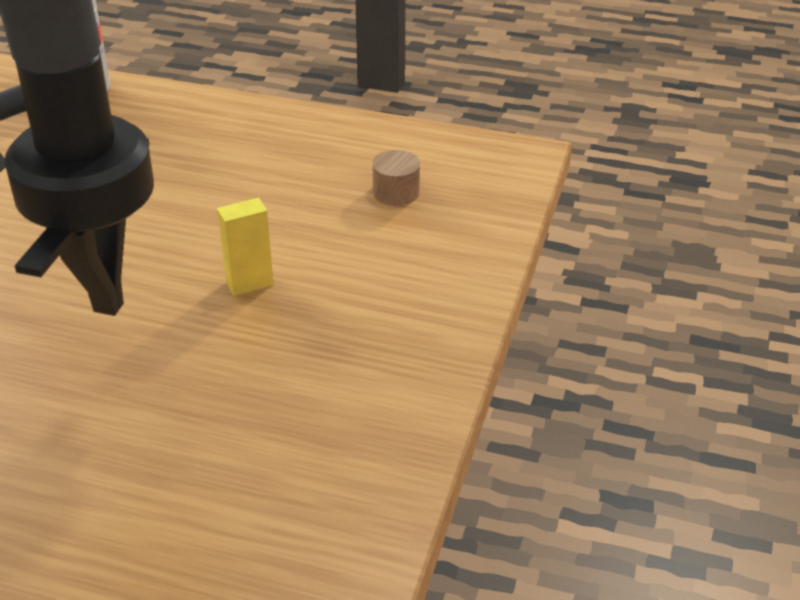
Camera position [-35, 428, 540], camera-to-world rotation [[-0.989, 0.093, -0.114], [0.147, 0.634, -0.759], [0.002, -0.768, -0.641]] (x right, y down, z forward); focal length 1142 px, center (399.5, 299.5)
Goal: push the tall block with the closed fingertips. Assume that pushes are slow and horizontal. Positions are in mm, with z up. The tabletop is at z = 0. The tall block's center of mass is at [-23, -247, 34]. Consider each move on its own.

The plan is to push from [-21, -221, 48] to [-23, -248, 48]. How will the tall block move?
It starts to tip over.

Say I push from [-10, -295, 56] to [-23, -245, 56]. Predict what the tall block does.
It starts to tip over.
